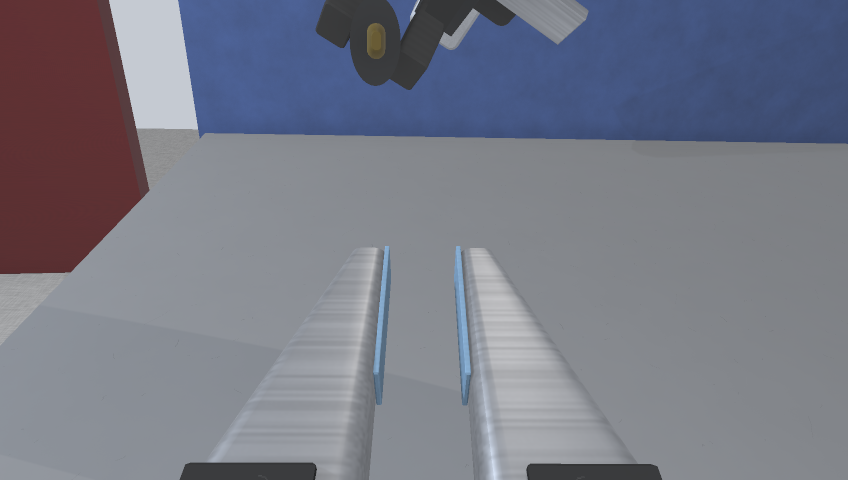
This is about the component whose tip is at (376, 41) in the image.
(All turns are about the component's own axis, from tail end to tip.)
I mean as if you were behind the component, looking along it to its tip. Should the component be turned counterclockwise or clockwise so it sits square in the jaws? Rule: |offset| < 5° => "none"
counterclockwise
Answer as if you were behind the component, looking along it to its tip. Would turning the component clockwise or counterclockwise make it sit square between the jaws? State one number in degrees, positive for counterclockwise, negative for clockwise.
29
